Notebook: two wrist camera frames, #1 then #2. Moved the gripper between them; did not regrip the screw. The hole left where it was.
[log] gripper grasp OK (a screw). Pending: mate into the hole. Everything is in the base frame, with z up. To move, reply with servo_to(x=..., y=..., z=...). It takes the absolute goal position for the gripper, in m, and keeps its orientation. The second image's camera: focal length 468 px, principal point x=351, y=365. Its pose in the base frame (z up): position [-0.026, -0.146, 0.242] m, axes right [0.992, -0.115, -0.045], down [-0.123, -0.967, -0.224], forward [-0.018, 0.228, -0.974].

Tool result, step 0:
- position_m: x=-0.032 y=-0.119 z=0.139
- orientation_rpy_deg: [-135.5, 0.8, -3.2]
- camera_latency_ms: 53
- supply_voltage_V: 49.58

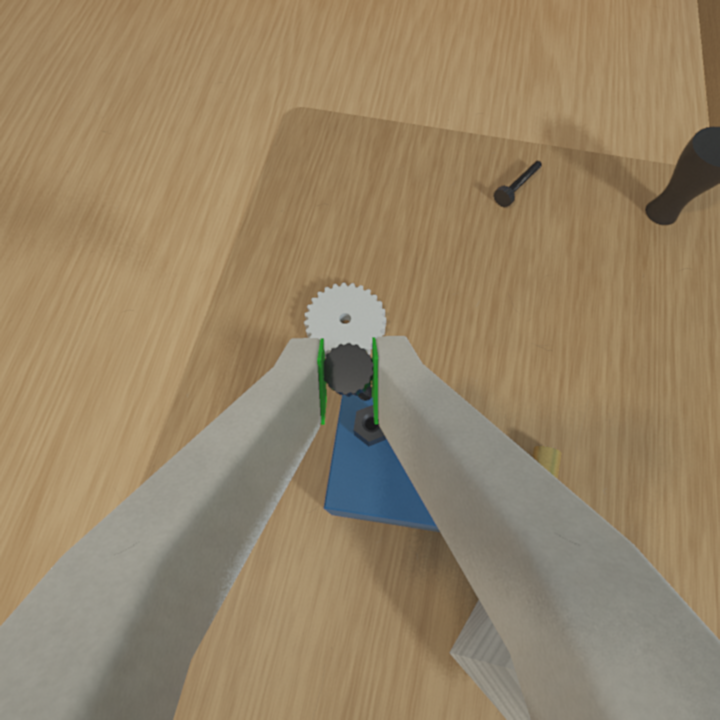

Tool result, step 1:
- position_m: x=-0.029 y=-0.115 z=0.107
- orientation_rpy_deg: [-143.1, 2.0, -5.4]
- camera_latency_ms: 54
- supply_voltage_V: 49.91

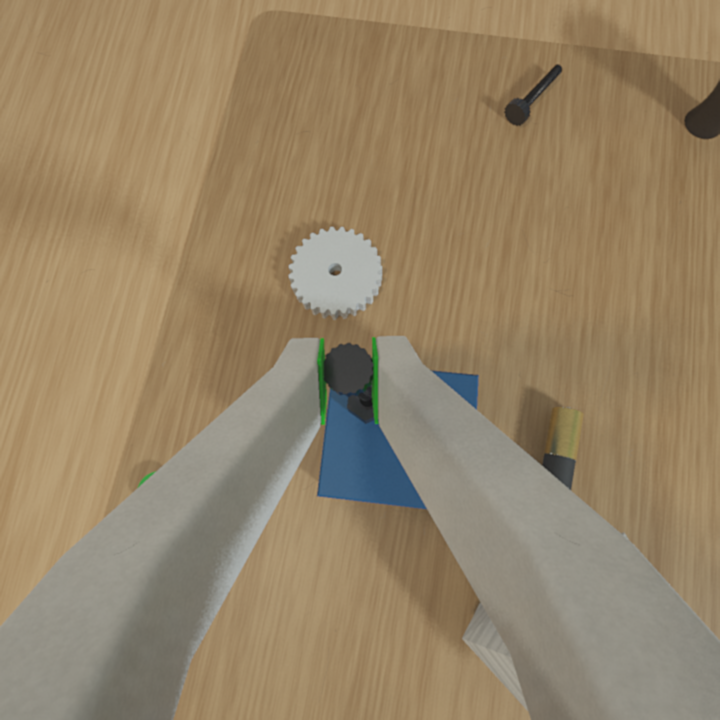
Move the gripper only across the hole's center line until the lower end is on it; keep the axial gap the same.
servo_to(x=-0.029, y=-0.116, z=0.107)
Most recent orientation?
[-143.1, 2.0, -5.4]
